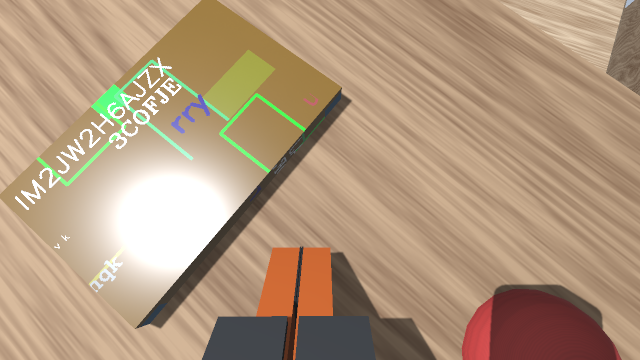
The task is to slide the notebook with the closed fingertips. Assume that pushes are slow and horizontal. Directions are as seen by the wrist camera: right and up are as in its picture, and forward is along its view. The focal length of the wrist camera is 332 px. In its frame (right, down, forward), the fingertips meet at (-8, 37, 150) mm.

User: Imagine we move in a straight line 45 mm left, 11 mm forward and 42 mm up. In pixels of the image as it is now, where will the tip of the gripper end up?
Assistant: (209, 171)

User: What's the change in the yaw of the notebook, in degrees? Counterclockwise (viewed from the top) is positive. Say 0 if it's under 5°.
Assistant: 0
